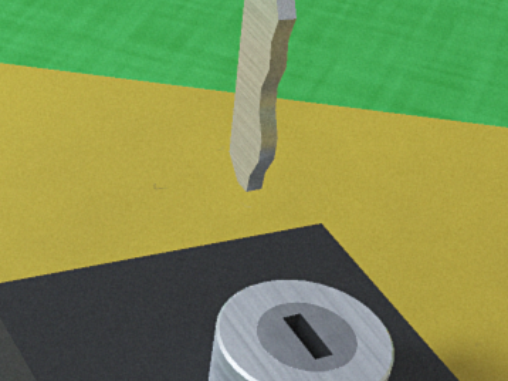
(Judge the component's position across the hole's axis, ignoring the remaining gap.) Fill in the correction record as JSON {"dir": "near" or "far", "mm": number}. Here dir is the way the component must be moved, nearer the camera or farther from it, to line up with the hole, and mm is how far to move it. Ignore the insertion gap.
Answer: {"dir": "near", "mm": 18.0}
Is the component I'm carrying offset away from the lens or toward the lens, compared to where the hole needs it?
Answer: It's offset away from the lens.
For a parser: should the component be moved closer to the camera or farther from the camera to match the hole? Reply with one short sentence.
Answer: It should be moved closer to the camera.
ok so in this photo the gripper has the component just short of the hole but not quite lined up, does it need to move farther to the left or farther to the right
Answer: farther to the right
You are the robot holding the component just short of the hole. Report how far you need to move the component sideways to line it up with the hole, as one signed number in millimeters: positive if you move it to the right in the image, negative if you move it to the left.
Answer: +12.2 mm
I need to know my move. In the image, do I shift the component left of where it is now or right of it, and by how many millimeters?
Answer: Right of it, 12.2 mm
